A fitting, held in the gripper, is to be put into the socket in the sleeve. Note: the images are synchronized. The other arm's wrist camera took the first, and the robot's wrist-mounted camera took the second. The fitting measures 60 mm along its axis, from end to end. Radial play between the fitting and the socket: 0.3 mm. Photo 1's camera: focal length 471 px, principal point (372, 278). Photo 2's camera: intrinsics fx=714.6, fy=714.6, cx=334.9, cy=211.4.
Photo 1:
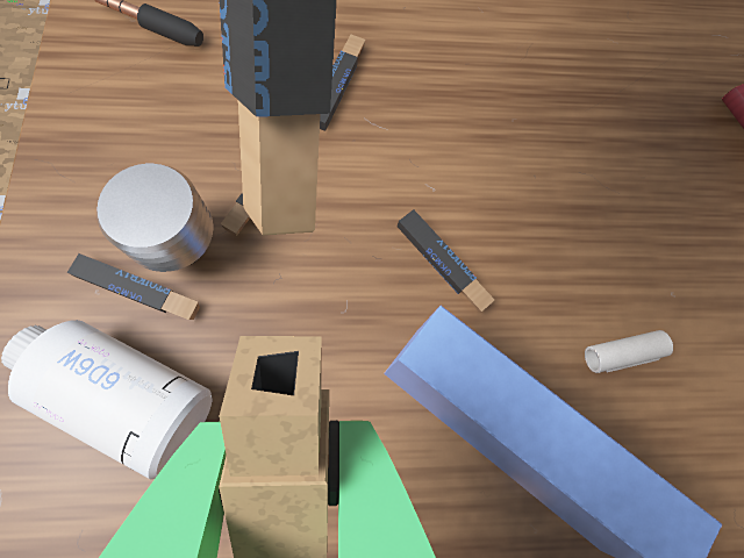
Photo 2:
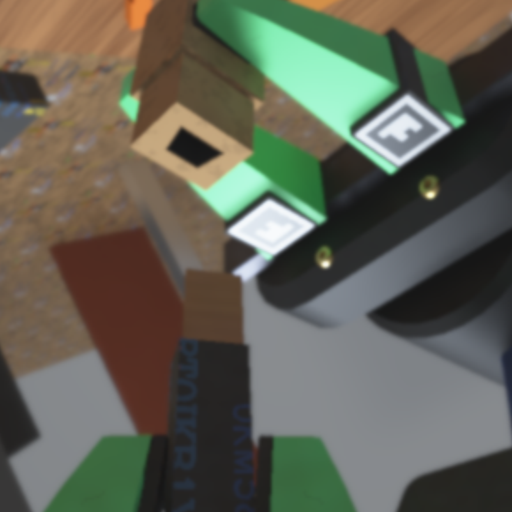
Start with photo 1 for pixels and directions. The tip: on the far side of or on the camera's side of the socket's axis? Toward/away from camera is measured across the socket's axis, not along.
Camera's side

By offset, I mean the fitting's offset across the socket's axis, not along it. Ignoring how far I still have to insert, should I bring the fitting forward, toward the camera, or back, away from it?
I should bring it back.

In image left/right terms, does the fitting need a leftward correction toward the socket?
Yes

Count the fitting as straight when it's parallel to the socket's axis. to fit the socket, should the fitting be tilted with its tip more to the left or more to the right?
right

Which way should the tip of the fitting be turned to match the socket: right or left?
Right

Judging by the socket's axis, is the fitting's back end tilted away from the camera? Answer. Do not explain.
No

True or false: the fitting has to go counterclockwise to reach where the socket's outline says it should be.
False.
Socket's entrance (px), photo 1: (275, 372)
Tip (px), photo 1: (276, 218)
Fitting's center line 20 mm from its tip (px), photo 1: (275, 31)
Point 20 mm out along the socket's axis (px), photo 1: (267, 267)
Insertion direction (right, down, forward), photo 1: [-0.06, 0.83, 0.55]
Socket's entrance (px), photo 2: (192, 149)
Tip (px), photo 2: (210, 282)
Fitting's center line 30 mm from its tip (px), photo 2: (208, 461)
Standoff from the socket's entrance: 29.8 mm
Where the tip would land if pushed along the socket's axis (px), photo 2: (218, 155)
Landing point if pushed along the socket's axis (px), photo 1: (286, 393)

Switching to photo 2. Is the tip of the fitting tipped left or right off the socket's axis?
Left
